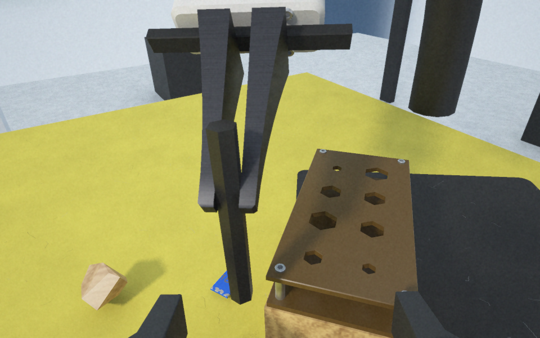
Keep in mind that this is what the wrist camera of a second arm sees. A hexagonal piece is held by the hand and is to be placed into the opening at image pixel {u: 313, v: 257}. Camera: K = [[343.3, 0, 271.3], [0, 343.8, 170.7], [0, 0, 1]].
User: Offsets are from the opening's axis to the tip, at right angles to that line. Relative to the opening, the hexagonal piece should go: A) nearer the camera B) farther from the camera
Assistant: B
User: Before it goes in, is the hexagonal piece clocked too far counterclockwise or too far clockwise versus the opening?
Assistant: counterclockwise
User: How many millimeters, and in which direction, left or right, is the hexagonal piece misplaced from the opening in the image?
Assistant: 32.0 mm, left
